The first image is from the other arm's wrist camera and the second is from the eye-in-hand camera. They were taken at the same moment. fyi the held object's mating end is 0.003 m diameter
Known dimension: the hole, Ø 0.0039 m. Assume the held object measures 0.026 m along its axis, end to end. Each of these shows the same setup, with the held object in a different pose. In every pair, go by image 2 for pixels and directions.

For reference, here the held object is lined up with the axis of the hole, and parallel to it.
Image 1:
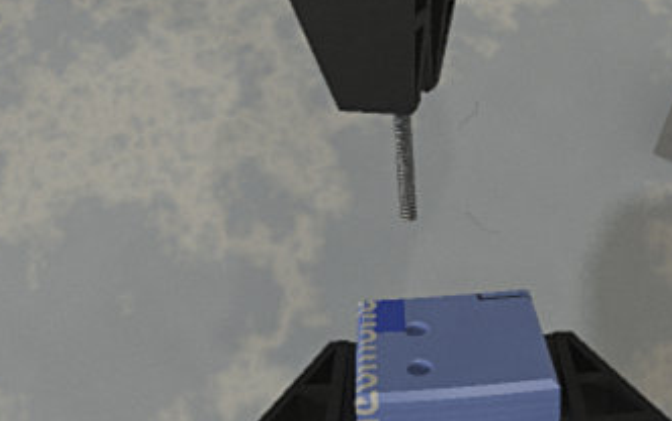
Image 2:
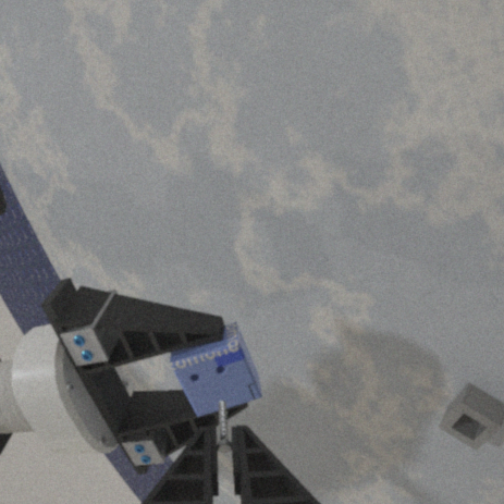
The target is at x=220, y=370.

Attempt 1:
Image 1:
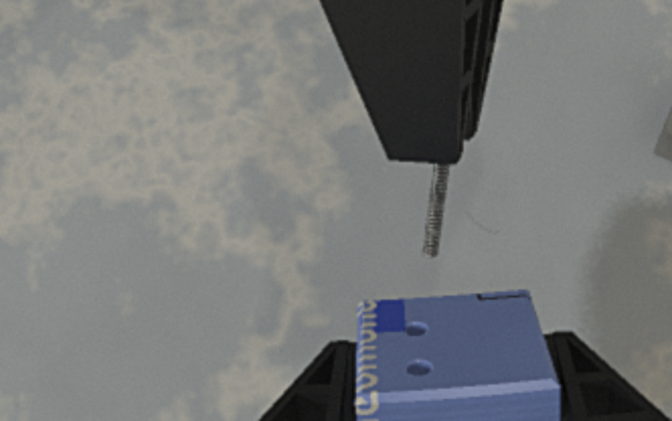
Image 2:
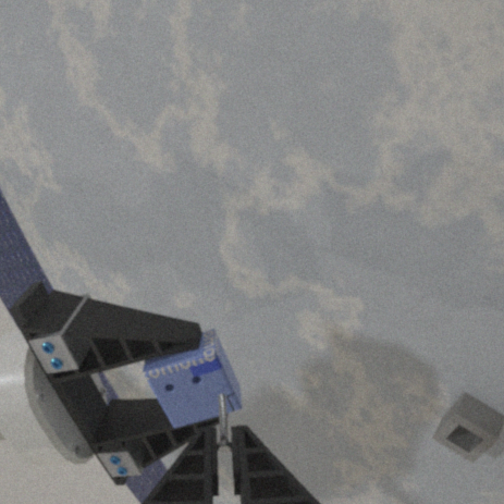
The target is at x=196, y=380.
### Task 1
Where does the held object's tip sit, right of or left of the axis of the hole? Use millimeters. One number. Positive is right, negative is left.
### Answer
10

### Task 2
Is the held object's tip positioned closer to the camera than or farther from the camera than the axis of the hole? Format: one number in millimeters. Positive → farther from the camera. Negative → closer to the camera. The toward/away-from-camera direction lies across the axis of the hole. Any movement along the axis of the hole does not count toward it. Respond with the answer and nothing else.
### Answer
0

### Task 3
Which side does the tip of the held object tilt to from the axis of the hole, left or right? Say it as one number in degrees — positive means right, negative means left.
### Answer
0

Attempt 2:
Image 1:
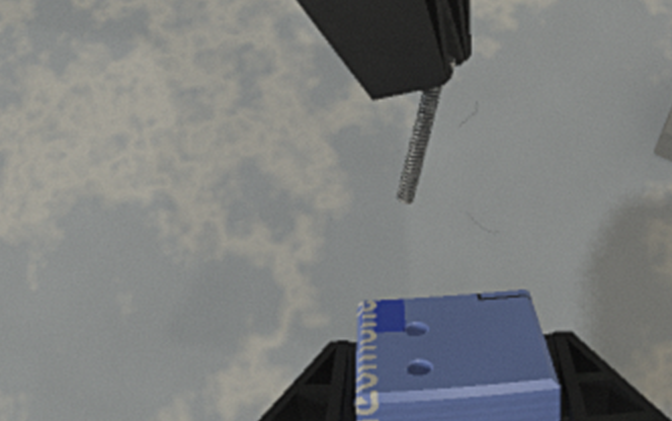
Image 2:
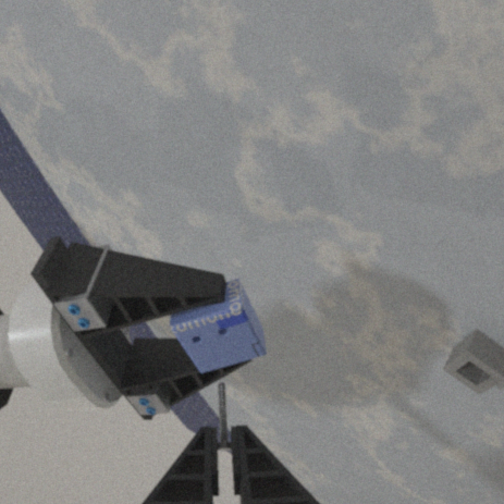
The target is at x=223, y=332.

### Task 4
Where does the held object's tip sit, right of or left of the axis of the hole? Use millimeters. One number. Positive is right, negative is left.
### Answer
-2

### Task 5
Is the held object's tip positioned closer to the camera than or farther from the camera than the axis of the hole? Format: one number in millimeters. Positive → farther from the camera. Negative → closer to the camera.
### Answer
0

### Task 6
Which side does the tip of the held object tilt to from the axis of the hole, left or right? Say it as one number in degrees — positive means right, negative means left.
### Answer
0

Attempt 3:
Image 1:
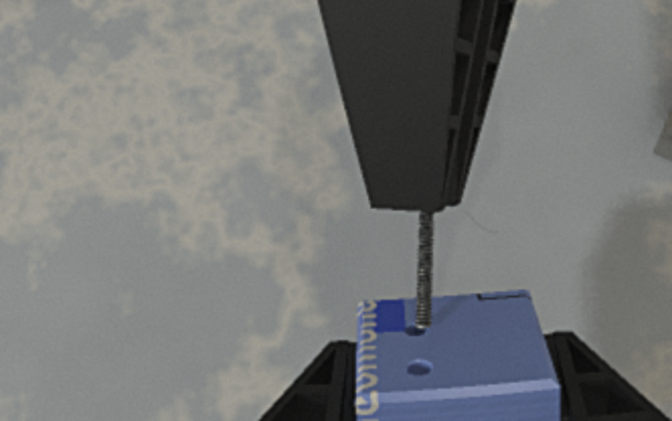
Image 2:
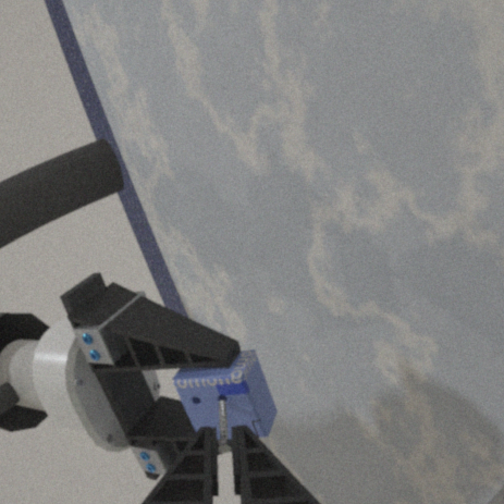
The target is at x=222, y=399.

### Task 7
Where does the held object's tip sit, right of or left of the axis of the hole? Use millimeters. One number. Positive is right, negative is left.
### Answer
1

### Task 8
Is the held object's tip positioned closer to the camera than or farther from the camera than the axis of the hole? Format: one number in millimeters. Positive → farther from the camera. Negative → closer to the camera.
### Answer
1

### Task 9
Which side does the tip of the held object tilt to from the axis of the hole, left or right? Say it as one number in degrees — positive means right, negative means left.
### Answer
-18

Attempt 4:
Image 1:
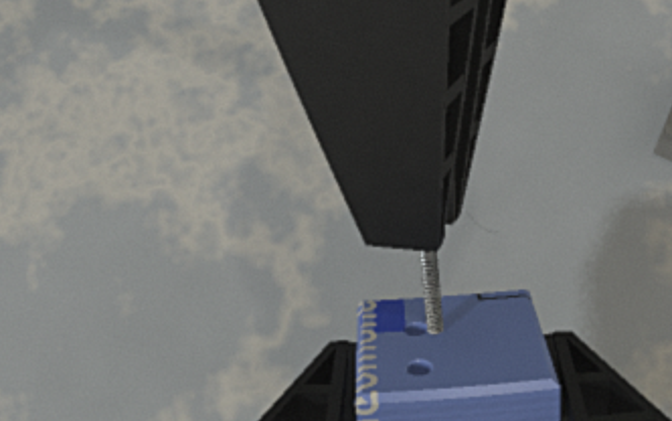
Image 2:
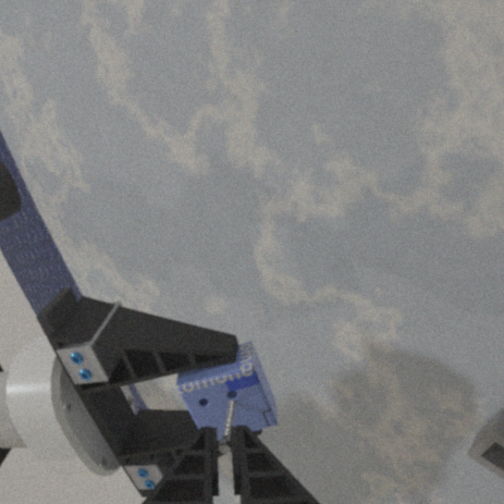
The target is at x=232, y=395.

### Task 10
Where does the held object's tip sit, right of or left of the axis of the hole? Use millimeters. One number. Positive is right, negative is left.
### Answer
0

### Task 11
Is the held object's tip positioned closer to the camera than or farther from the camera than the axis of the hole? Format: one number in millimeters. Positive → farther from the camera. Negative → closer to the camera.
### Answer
4

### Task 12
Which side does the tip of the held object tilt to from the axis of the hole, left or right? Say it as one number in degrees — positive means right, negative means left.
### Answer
6

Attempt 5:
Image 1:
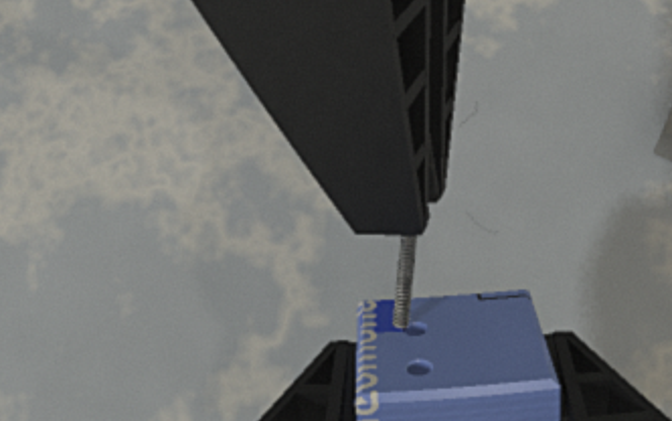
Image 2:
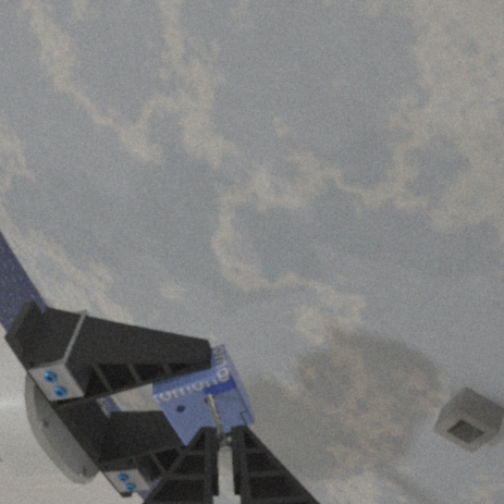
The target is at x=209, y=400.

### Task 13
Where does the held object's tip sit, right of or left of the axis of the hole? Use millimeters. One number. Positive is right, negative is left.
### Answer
0

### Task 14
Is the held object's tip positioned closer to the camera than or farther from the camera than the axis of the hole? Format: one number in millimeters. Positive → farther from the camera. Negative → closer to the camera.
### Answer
-3

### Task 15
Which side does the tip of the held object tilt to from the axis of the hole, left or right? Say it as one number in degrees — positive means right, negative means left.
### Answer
-6
